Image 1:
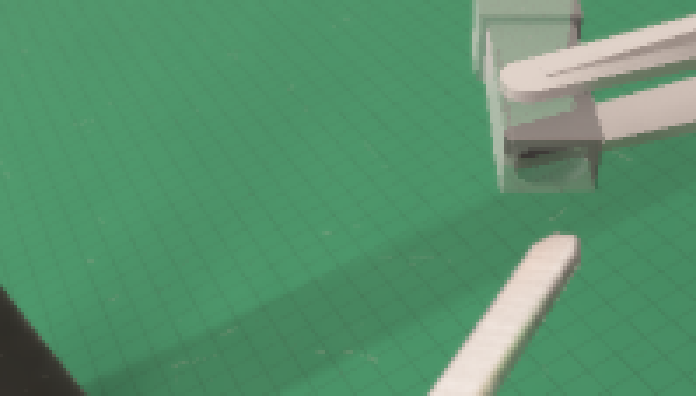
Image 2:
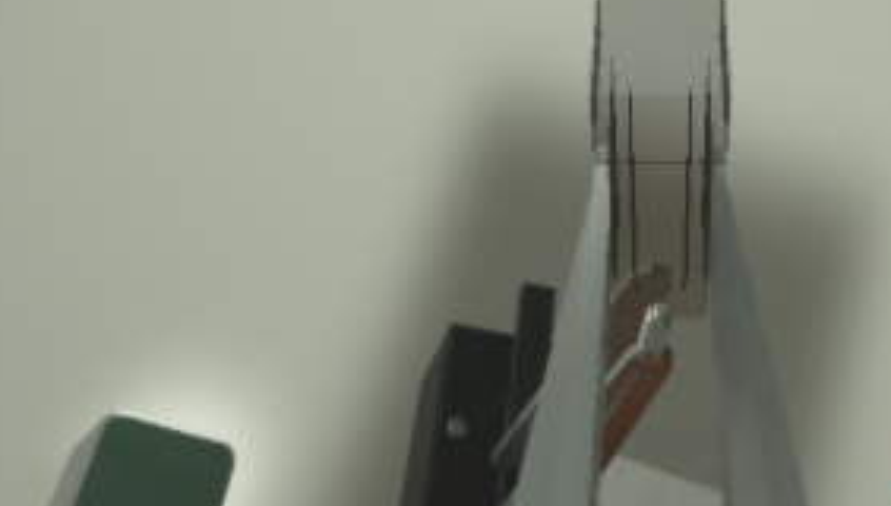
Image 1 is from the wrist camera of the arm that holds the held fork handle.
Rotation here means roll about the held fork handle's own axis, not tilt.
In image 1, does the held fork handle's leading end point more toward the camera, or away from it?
away
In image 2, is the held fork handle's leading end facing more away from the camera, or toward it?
toward
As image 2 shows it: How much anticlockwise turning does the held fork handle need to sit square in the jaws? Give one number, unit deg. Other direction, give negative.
17
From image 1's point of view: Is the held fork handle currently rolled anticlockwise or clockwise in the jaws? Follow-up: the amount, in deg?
anticlockwise, 17 deg
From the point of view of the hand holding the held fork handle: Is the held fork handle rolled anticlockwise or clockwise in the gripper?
anticlockwise
